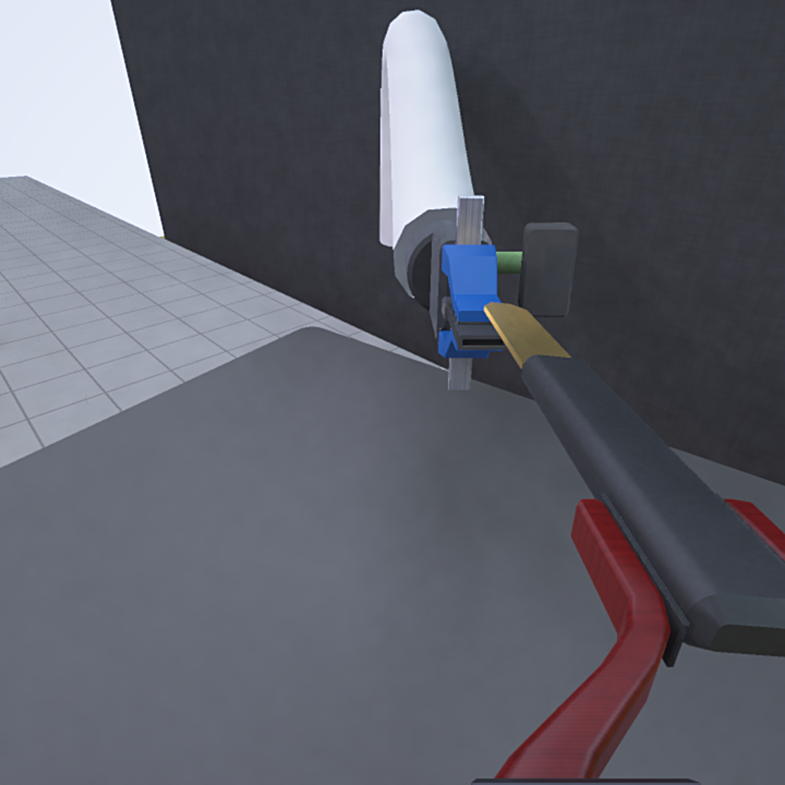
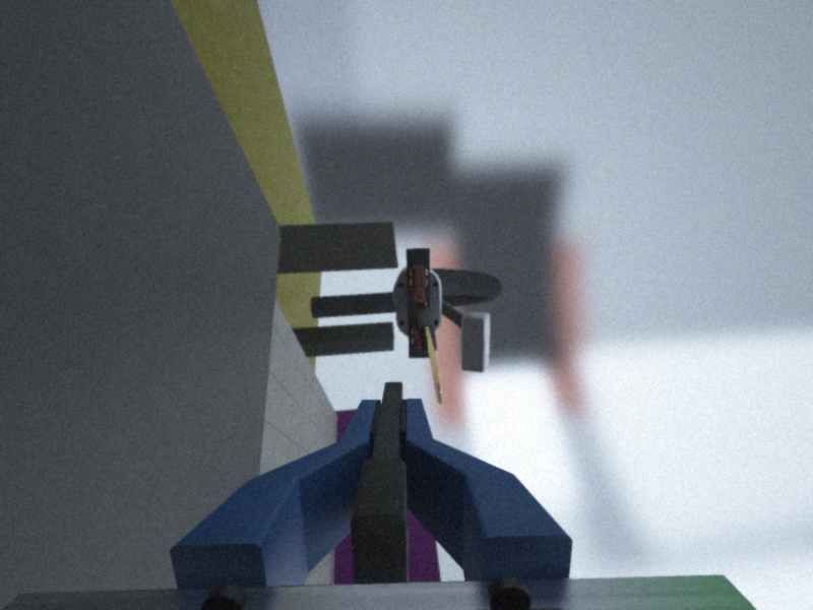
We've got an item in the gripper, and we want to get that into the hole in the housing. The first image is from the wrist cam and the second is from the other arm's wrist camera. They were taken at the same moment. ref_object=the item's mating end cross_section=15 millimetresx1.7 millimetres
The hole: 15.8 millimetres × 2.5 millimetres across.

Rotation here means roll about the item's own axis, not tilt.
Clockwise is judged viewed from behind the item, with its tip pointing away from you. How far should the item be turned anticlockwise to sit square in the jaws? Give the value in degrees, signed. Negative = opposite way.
+6
